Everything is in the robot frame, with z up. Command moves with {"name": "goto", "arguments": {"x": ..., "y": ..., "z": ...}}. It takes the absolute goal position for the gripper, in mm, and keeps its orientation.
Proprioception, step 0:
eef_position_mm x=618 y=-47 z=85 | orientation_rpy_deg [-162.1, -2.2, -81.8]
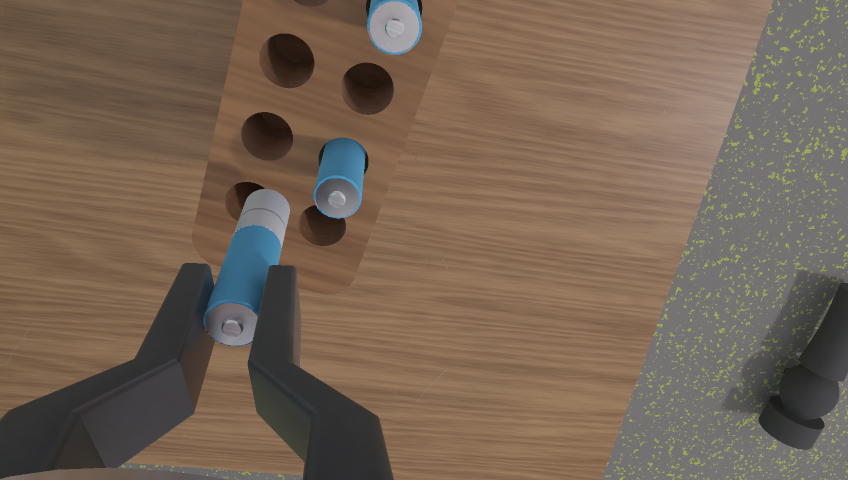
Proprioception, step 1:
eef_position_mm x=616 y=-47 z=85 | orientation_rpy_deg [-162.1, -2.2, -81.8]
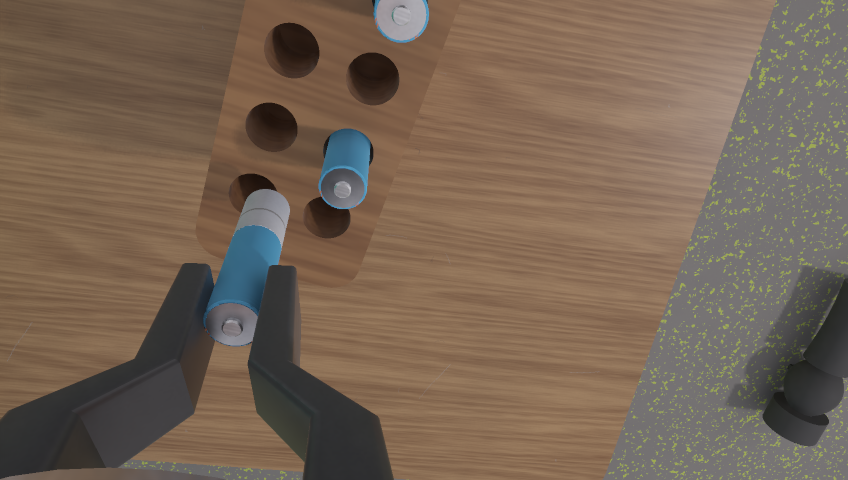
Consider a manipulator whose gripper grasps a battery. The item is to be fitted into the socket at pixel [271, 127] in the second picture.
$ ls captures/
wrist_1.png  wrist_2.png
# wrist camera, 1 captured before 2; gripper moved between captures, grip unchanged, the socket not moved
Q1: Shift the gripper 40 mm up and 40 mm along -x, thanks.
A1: {"name": "goto", "arguments": {"x": 576, "y": -47, "z": 125}}

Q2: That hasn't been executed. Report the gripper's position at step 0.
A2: x=618 y=-47 z=85
